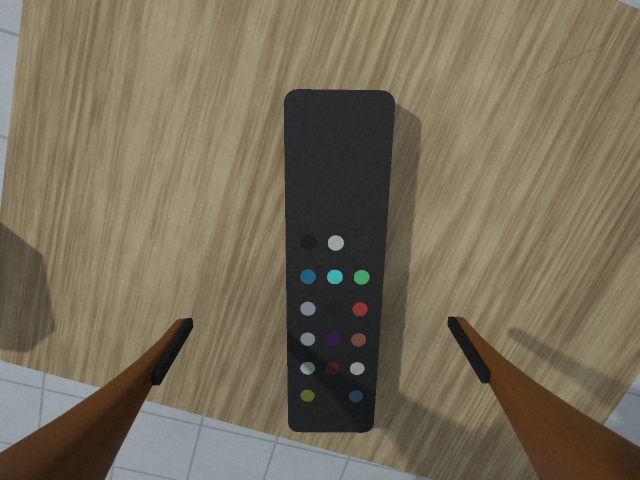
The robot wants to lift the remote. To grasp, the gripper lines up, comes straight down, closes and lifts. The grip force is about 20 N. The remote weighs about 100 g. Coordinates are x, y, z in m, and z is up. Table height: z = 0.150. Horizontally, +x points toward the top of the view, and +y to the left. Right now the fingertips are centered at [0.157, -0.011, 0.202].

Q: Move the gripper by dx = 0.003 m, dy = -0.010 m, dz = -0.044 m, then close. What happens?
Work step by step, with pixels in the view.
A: Open fingertips: [241, 268] and [440, 267]
Their height above the table: 0.008 m
Way in: clear.
The fingers overlap it by 0.010 m from their tips.
Width at the pads: 0.043 m
Once gripped, the pads press on it head-on.
Weight: about 100 g
Center of mass: [333, 277], 0.004 m horizontally from the middle of where it's gripped
The pads can hold that.
Answer: It's held firmly, and lifts cleanly.

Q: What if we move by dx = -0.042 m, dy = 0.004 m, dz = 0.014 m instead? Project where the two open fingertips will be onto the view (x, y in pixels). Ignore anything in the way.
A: [183, 442] and [437, 440]

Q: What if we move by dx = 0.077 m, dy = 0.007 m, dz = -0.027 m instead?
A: [175, 104] and [426, 103]

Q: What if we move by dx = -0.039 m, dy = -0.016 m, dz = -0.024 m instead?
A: [252, 371] and [458, 370]
